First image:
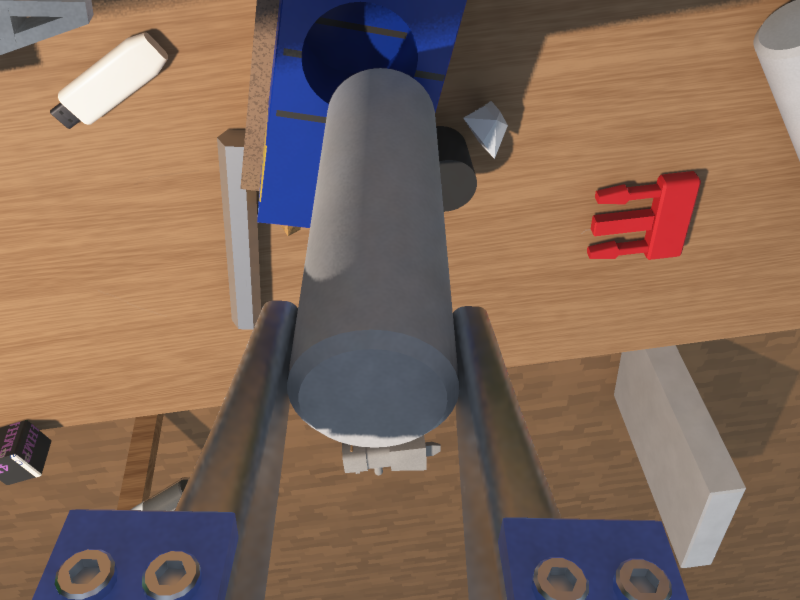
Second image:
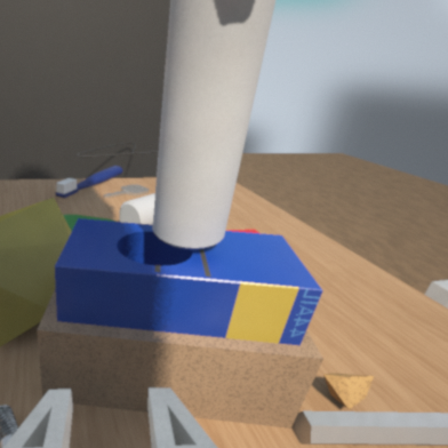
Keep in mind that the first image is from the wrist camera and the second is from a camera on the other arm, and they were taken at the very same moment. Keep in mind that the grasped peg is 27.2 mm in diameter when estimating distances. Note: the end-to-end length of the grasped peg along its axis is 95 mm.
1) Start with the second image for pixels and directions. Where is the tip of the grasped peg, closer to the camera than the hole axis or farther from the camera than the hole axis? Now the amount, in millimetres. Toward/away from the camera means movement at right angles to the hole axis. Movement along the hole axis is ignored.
farther, 9 mm
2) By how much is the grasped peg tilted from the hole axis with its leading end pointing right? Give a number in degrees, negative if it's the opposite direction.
+1
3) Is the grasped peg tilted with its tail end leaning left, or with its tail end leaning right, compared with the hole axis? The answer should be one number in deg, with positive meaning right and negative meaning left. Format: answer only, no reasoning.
-1
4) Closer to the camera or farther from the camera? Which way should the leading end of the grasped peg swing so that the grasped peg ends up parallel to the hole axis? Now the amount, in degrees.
closer, 6 degrees
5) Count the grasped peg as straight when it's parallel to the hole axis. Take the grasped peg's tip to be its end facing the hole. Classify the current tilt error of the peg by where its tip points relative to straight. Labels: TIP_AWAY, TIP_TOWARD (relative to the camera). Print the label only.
TIP_AWAY
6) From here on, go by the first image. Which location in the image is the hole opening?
(360, 60)
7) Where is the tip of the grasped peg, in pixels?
(381, 116)
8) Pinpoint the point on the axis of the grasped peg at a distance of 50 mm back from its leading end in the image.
(378, 232)
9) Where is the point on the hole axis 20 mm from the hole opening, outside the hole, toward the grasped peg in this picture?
(365, 101)
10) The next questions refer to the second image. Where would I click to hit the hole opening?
(154, 247)
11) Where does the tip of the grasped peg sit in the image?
(187, 233)
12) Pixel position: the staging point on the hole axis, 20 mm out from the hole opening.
(160, 195)
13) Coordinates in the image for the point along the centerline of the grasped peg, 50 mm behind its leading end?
(208, 88)
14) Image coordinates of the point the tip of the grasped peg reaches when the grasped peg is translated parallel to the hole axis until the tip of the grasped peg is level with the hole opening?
(186, 241)
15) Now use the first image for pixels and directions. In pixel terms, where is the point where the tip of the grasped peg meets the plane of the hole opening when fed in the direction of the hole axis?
(380, 109)
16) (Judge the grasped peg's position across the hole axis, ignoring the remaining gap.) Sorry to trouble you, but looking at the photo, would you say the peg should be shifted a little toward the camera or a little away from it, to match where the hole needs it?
toward
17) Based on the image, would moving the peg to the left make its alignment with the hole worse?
No
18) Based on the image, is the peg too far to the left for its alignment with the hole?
No
